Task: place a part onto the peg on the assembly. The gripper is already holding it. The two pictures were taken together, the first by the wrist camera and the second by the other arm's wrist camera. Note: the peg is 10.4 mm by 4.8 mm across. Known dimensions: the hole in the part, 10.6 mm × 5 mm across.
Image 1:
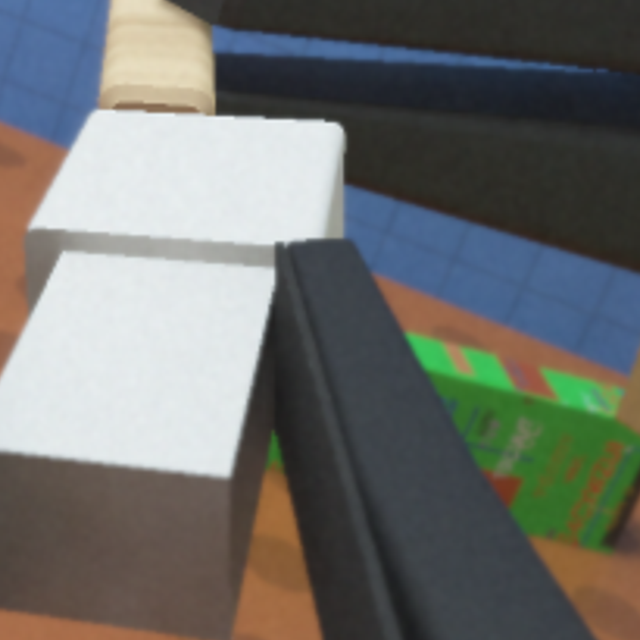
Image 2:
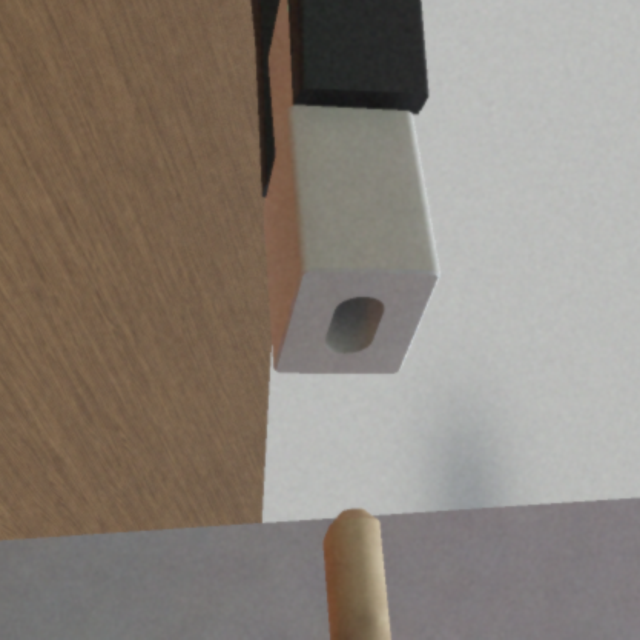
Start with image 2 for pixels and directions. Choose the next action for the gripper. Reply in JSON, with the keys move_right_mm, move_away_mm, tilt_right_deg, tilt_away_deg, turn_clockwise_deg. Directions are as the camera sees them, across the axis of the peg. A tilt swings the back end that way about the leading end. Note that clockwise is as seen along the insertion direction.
{"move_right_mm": -2.2, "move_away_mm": 4.5, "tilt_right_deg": 1, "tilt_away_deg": -9, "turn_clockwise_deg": 5}

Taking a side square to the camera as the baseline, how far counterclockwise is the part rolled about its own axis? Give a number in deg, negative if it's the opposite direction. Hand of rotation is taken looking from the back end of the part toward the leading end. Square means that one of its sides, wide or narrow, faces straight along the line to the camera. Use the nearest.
+14
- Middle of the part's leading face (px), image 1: (215, 196)
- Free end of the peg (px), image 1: (156, 116)
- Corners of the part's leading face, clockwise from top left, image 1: (89, 107), (345, 121), (342, 286), (95, 266)
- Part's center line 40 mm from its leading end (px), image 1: (110, 508)
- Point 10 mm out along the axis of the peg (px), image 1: (154, 165)
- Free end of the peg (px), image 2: (349, 519)
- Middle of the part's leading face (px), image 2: (354, 325)
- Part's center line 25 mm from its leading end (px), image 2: (331, 135)
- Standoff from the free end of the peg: 17.7 mm
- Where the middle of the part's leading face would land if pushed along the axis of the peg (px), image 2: (371, 505)
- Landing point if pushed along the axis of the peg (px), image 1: (211, 104)
